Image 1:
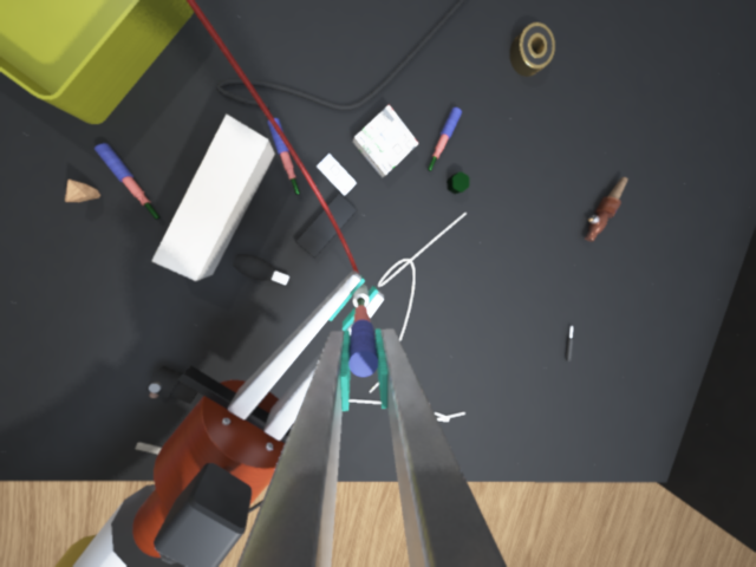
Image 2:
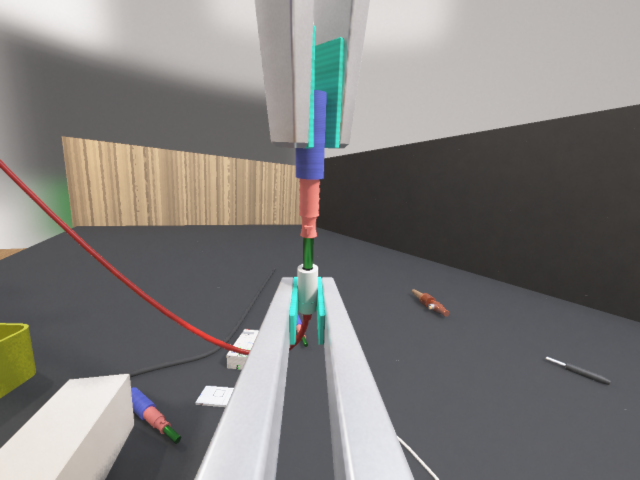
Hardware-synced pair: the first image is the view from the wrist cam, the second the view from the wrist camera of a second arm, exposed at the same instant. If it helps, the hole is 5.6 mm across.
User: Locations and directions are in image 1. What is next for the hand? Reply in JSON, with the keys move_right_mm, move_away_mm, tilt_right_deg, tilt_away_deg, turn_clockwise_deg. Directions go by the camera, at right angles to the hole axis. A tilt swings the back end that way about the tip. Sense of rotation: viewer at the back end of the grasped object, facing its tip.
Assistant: {"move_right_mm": 0.0, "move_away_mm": -0.2, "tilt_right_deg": 0, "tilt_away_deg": 0, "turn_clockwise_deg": 0}
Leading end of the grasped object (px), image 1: (361, 301)
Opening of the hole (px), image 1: (361, 301)
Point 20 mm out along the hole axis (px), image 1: (361, 312)
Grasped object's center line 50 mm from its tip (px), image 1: (362, 337)
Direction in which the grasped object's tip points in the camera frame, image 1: [-0.07, -0.28, 0.96]
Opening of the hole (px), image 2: (307, 268)
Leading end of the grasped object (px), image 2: (308, 266)
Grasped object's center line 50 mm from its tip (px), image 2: (309, 157)
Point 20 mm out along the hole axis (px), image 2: (308, 229)
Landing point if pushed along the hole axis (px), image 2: (308, 268)
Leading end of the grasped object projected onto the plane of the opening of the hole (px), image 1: (361, 301)
